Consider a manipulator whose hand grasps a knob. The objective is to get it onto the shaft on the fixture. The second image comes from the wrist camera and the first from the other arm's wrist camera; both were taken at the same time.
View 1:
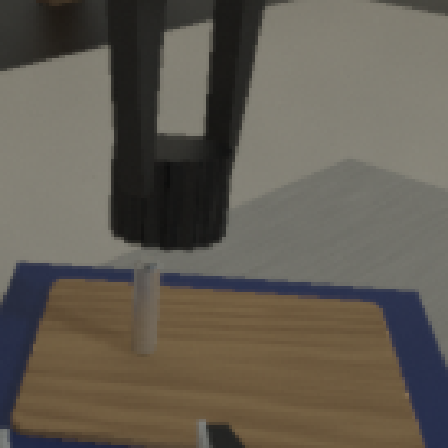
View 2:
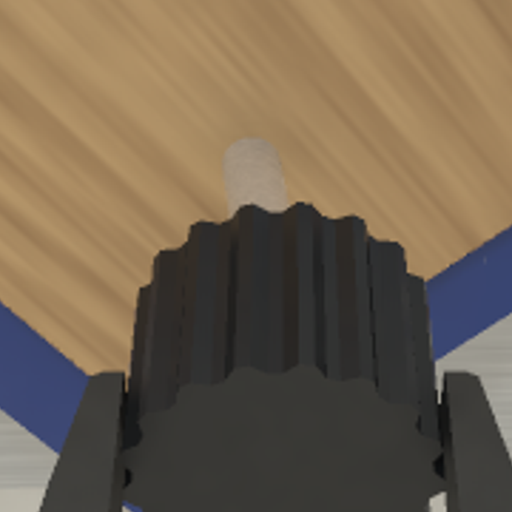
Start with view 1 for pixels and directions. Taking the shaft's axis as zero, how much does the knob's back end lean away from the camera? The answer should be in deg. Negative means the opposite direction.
8
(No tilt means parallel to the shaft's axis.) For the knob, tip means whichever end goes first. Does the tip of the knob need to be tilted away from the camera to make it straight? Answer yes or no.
yes
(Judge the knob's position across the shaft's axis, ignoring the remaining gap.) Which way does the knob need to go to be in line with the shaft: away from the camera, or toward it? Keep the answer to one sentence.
It needs to go away from the camera.
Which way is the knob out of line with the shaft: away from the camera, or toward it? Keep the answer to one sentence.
It is out of line toward the camera.
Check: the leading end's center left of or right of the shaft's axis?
Right
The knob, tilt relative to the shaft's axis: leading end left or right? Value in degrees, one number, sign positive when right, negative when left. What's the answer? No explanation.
0
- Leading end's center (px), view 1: (166,231)
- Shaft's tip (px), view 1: (148,260)
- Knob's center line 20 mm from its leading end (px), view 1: (172,159)
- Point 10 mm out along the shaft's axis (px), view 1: (150,228)
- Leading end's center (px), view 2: (283,318)
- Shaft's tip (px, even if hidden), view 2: (274,299)
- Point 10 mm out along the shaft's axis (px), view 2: (283,353)
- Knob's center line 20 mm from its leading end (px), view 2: (282,456)
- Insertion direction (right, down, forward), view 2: [-0.11, -0.64, 0.76]
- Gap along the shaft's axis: 11 mm
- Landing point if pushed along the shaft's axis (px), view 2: (272,258)
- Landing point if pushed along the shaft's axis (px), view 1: (164,266)
